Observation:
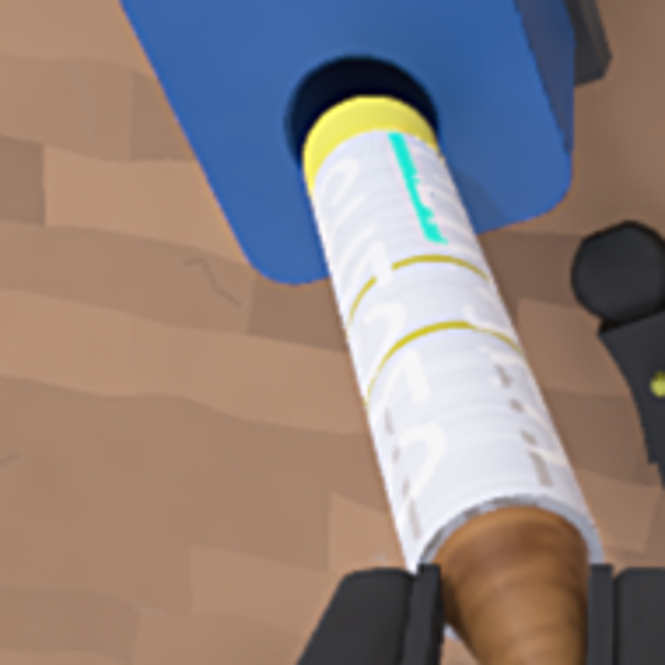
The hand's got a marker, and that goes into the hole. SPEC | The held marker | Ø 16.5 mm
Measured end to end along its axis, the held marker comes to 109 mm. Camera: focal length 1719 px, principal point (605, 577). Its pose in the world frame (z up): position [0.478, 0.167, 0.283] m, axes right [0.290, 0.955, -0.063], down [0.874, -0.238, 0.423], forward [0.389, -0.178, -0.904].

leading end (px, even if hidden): (370, 158)
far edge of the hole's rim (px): (349, 197)
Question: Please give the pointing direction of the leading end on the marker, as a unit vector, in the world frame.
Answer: [-0.30, -0.22, -0.93]
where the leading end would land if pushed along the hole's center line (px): (373, 144)
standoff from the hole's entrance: 4.0 mm
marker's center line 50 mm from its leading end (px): (439, 364)
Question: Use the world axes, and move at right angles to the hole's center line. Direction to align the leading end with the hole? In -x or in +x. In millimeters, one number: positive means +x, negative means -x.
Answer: -1.8
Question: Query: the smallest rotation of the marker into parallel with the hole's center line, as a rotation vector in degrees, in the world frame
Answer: [13, -4, -3]
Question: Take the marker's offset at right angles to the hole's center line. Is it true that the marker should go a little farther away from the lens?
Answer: No
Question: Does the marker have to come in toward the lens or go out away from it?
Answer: in
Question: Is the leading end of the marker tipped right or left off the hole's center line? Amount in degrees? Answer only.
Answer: left, 13°
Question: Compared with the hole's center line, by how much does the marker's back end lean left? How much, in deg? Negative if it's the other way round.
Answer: -13
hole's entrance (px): (364, 132)
